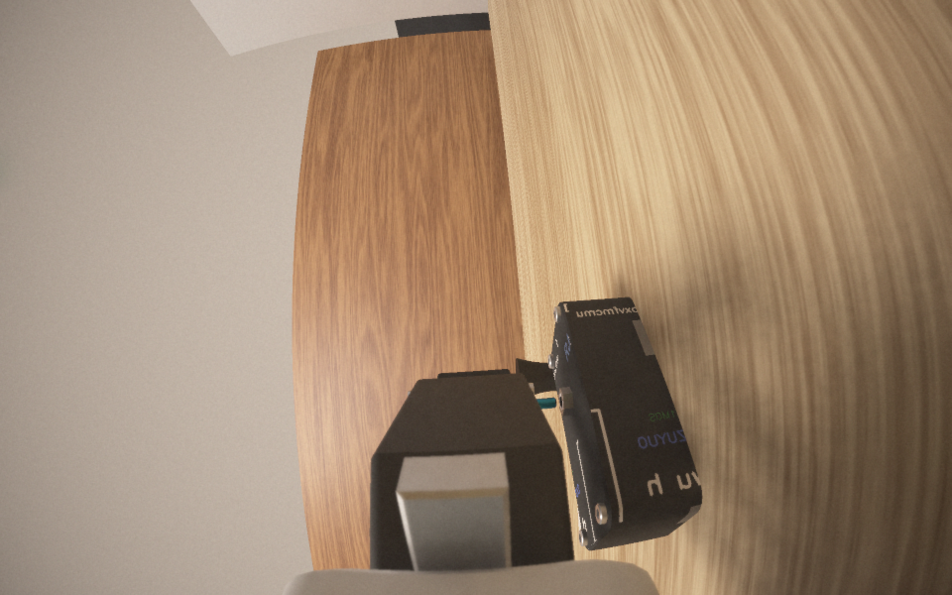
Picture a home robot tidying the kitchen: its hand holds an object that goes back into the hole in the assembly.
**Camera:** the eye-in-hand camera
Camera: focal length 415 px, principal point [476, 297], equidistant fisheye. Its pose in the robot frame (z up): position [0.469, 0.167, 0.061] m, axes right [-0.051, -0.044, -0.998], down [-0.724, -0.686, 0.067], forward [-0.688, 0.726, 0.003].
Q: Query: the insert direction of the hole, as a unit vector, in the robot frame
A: [0.00, 0.00, -1.00]

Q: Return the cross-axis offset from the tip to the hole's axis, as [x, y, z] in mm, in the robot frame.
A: [-0.1, 0.0, 0.0]
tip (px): [556, 402]
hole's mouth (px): [561, 402]
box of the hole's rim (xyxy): [559, 396, 562, 407]
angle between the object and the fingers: 90 deg
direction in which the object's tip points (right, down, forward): [1.00, -0.07, 0.00]
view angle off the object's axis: 80 deg
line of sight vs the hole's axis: 80 deg
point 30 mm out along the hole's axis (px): [478, 408]
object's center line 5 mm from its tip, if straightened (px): [542, 403]
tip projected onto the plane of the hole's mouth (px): [561, 401]
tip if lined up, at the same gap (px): [556, 402]
